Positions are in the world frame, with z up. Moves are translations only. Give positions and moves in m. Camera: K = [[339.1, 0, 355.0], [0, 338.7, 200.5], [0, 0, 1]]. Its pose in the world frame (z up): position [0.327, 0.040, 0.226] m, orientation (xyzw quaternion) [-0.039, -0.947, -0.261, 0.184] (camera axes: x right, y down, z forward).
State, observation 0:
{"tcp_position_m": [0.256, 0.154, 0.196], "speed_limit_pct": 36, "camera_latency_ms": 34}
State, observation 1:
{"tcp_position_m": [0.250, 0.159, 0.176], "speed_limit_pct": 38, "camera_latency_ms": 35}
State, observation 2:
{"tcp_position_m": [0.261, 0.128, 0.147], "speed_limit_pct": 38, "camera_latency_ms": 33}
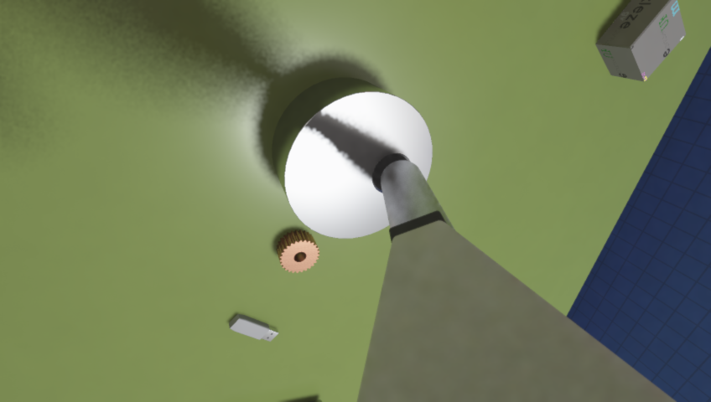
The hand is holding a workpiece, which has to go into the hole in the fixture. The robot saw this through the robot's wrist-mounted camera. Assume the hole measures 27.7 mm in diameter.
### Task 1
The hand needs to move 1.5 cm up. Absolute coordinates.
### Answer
[0.261, 0.128, 0.162]
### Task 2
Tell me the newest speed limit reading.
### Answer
38%
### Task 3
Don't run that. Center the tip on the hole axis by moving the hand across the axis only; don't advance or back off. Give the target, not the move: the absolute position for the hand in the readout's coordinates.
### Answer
[0.262, 0.128, 0.147]
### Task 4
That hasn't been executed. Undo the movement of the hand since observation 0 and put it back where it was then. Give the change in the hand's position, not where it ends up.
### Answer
[-0.005, 0.026, 0.049]
